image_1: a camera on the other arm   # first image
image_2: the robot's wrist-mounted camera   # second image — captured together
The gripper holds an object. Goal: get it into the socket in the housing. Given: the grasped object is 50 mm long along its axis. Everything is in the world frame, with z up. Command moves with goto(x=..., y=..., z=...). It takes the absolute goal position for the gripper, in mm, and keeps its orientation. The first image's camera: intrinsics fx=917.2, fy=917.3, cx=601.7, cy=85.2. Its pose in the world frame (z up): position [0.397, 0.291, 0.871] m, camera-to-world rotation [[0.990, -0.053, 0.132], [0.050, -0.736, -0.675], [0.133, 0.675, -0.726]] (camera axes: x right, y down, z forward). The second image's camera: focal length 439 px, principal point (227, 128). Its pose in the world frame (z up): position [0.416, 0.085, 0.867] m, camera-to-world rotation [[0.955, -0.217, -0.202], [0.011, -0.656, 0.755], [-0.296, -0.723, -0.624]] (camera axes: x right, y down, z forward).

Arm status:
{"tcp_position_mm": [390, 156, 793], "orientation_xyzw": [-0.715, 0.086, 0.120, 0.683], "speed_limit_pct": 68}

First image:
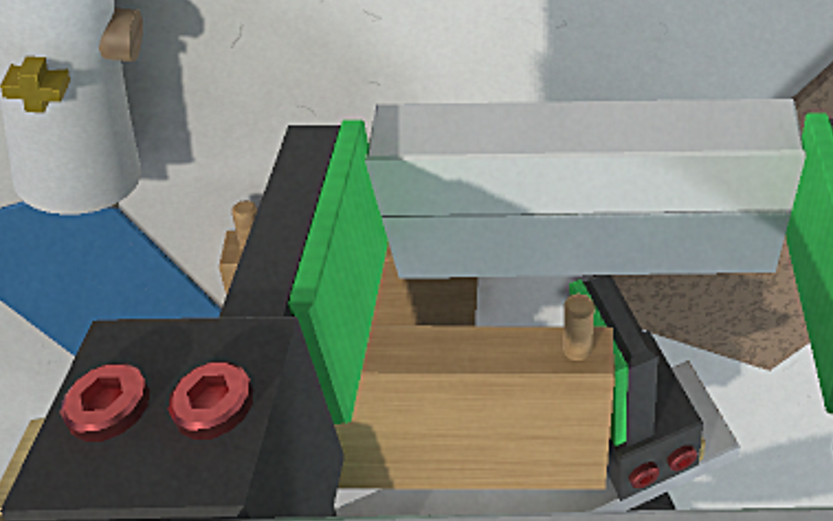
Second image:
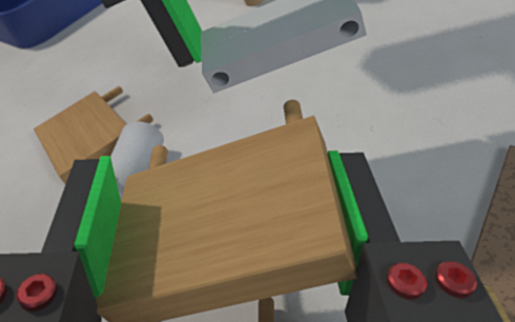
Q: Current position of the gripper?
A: [390, 156, 793]
